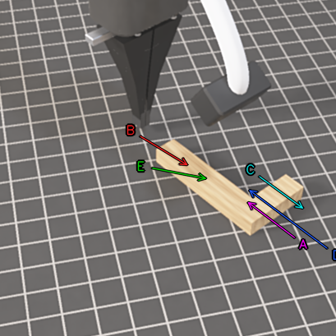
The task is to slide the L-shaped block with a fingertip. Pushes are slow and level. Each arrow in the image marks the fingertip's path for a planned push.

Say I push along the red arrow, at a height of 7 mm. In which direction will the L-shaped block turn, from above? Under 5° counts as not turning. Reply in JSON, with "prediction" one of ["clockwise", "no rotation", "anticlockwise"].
{"prediction": "no rotation"}
